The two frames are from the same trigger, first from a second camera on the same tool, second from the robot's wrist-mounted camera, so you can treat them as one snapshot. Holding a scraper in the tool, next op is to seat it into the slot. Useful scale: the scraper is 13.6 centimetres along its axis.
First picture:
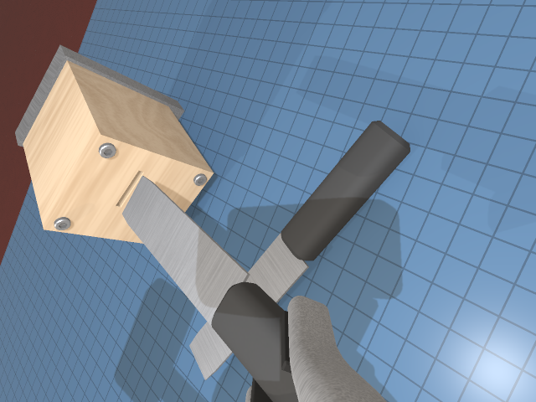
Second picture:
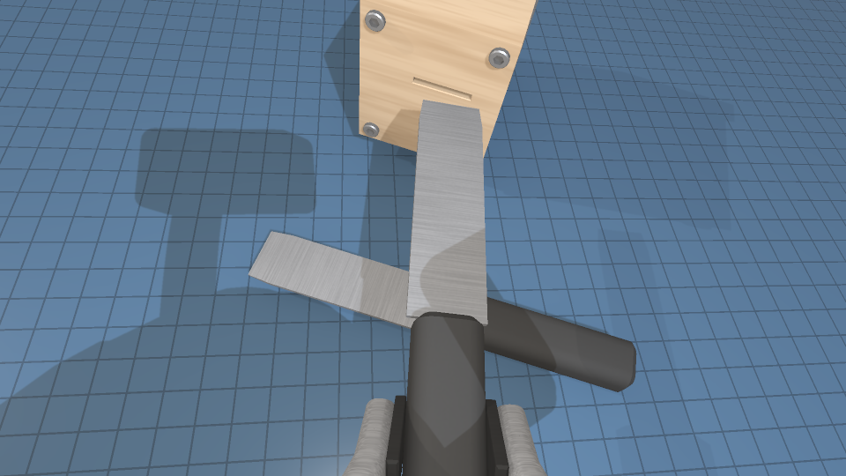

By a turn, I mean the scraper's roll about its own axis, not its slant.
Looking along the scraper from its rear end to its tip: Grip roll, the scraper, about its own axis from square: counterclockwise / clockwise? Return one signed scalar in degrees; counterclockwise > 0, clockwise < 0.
-10

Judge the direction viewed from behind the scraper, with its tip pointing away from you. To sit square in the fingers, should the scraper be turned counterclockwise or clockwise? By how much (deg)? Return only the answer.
Counterclockwise, 10°
